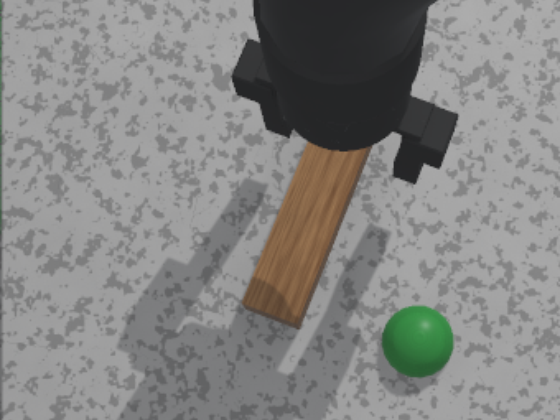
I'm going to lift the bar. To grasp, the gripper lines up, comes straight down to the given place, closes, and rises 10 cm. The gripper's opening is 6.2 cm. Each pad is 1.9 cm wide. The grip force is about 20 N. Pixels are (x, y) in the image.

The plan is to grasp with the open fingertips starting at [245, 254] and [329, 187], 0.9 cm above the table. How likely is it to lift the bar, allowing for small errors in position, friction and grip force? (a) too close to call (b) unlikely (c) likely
b
